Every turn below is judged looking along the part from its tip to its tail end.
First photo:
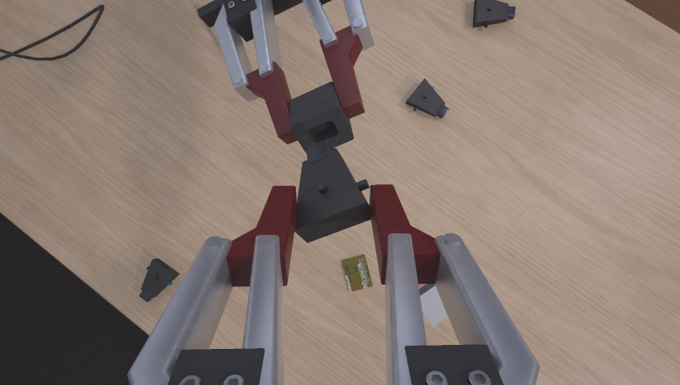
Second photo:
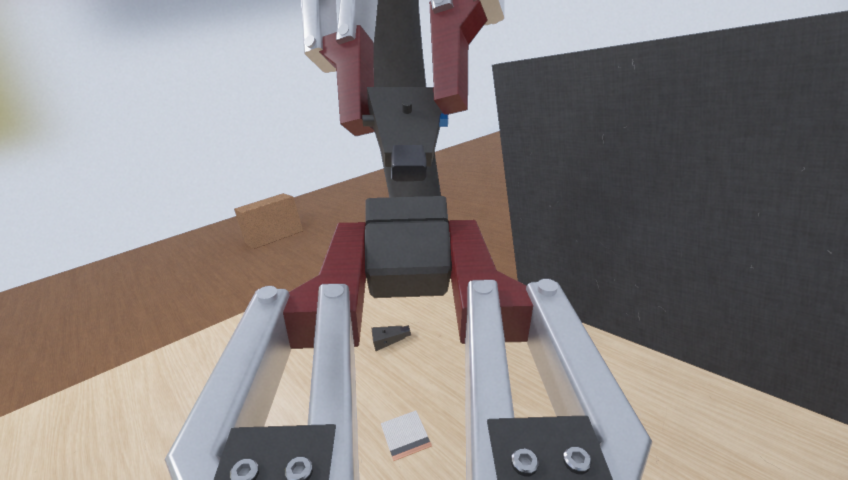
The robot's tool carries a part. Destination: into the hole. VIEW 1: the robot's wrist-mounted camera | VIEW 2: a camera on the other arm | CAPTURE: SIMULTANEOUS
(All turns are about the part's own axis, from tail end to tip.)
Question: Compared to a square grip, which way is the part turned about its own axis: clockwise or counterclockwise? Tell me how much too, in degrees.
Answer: 23 deg clockwise
